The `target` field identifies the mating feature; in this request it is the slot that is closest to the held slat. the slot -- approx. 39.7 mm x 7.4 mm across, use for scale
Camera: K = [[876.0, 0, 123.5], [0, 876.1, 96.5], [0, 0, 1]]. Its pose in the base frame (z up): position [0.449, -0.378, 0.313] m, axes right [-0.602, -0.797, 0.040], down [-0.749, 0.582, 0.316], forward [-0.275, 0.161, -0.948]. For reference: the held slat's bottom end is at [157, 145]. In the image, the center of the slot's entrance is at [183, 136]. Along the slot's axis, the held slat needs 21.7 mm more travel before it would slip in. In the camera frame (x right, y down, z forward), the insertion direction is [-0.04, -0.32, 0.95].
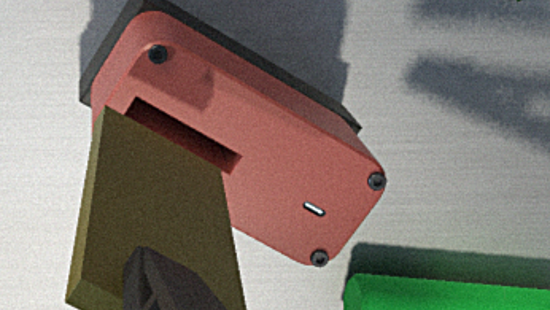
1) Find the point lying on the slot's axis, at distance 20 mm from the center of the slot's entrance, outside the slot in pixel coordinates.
[191, 160]
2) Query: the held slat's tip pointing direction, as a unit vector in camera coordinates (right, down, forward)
[0.03, -0.33, 0.94]
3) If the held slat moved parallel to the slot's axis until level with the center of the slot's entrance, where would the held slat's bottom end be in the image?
[152, 119]
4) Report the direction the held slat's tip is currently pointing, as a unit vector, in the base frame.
[-0.03, -0.07, -1.00]
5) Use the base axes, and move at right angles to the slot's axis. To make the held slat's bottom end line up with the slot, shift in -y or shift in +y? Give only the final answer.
-y
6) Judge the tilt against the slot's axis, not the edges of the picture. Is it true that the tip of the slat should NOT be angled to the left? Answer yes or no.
no
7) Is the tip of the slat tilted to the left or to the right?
The tip is tilted to the right.
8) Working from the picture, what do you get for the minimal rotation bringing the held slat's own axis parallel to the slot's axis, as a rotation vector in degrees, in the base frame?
[4, -2, 0]
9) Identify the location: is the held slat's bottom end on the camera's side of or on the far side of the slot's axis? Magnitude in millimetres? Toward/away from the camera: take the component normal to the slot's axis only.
7.9 mm to the camera's side
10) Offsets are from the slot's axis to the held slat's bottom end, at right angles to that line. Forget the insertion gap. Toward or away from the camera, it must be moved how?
Away from the camera
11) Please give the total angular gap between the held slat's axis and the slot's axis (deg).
4
